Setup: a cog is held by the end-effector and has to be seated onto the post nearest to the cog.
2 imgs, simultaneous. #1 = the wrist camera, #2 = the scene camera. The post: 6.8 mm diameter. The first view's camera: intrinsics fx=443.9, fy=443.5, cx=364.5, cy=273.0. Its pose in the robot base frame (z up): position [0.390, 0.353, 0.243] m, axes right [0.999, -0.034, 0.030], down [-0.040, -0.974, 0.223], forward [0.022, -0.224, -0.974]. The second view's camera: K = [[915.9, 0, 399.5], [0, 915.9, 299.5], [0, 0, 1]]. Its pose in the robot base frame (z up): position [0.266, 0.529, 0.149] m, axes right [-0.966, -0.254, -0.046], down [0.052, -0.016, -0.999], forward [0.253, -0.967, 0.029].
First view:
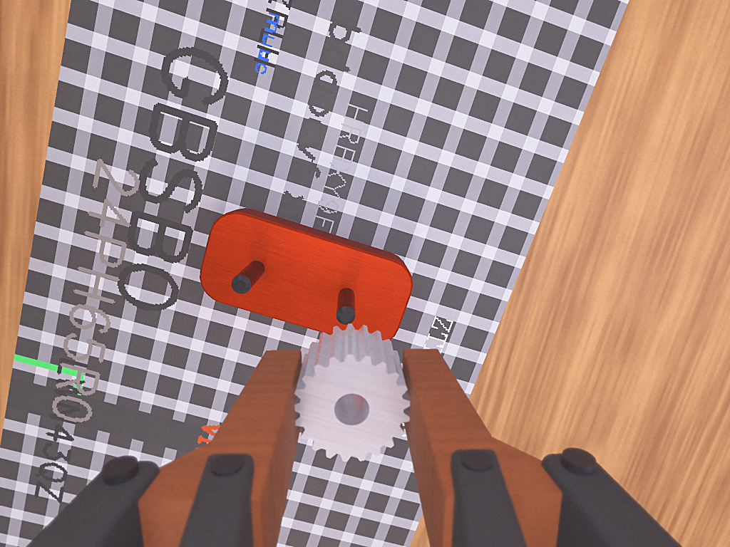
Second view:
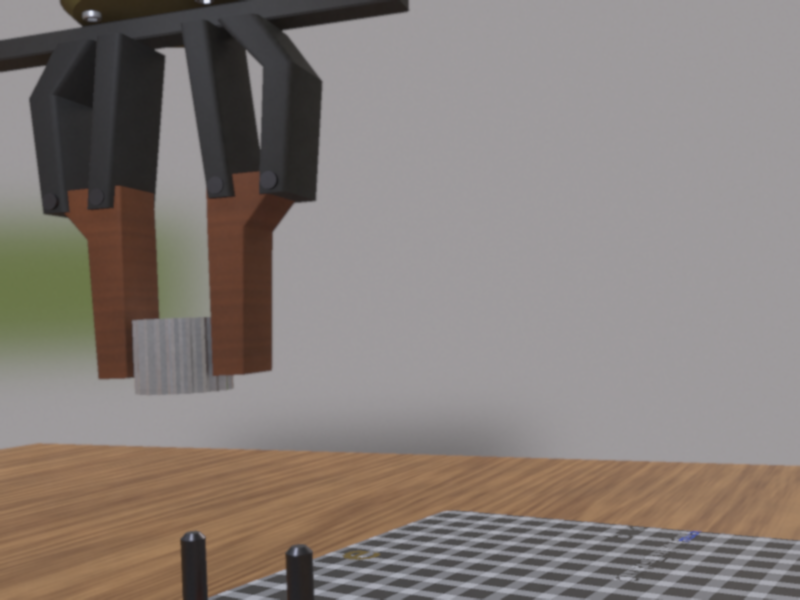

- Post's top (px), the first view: (345,316)
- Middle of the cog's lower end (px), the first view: (351,370)
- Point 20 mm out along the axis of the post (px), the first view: (344,337)
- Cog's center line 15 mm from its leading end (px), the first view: (351,398)
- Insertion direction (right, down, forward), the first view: [-0.03, -0.22, 0.97]
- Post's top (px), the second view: (192,532)
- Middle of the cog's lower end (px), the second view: (184,391)
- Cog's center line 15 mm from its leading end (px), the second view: (182,336)
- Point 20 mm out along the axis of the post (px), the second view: (189,457)
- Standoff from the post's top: 37.9 mm
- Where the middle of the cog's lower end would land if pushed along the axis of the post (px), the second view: (190,530)
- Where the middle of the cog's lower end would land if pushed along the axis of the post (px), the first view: (351,323)
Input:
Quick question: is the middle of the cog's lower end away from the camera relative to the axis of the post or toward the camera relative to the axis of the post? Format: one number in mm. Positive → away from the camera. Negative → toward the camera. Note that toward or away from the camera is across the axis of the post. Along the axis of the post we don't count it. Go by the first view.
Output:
2.4
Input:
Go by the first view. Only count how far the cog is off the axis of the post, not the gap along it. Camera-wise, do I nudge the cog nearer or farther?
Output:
nearer
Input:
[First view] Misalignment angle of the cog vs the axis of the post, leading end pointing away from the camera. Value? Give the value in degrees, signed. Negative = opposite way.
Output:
0
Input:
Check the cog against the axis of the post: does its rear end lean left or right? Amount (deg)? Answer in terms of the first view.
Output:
0 deg
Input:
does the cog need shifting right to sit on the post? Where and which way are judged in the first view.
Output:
no
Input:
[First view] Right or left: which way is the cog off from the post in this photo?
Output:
It's off to the right.
